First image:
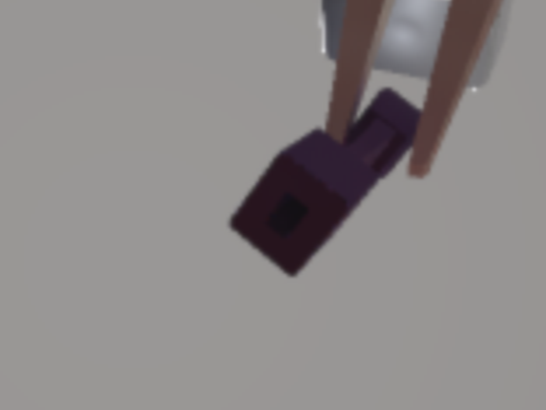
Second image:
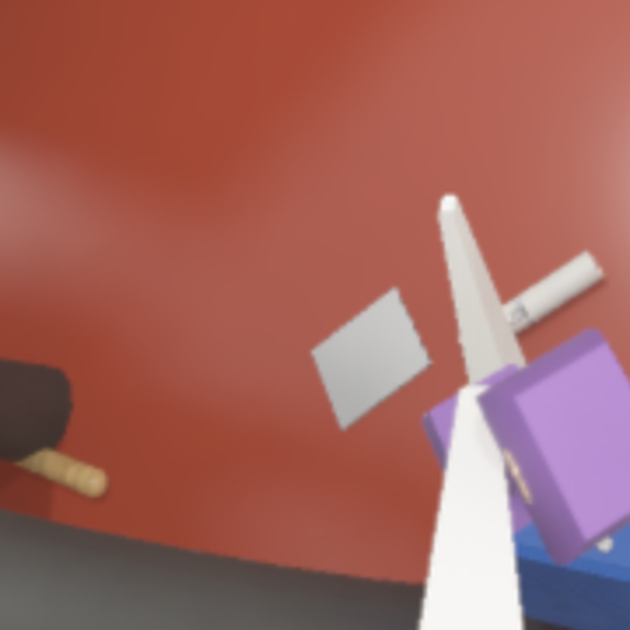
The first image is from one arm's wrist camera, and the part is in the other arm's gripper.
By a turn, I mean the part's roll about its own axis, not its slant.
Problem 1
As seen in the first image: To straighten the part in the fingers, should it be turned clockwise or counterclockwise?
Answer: counterclockwise
